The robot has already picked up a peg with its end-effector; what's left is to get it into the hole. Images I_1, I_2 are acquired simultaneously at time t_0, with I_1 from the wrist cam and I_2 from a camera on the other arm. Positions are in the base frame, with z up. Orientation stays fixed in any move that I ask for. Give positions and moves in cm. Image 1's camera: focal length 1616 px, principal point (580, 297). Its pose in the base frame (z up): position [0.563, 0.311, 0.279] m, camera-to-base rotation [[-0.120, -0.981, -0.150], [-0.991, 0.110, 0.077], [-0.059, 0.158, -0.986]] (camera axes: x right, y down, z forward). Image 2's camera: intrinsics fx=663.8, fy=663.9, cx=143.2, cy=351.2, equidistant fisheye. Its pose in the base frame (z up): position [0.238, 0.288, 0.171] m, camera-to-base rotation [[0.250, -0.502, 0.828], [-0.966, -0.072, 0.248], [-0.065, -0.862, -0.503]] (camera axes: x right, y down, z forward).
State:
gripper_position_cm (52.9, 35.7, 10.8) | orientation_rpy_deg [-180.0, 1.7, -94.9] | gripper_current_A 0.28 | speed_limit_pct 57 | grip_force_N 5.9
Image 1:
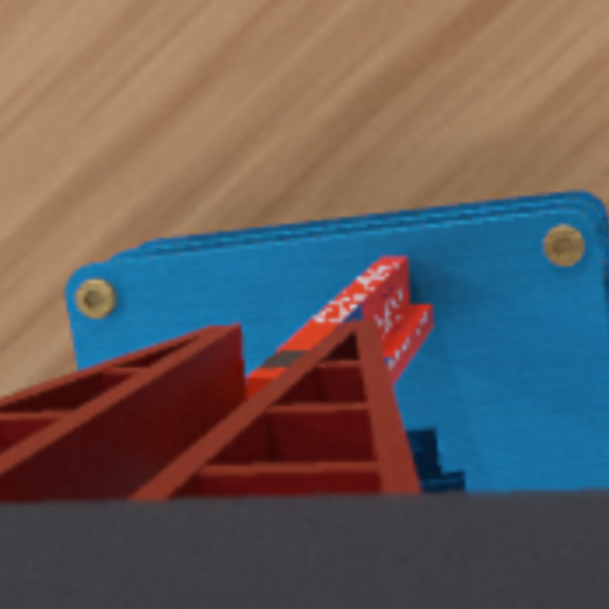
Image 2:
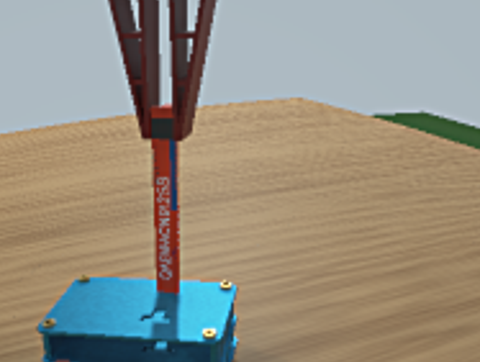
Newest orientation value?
[-180.0, 1.7, -94.9]
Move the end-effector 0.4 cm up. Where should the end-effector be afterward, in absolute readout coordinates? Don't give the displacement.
(52.9, 35.7, 11.2)
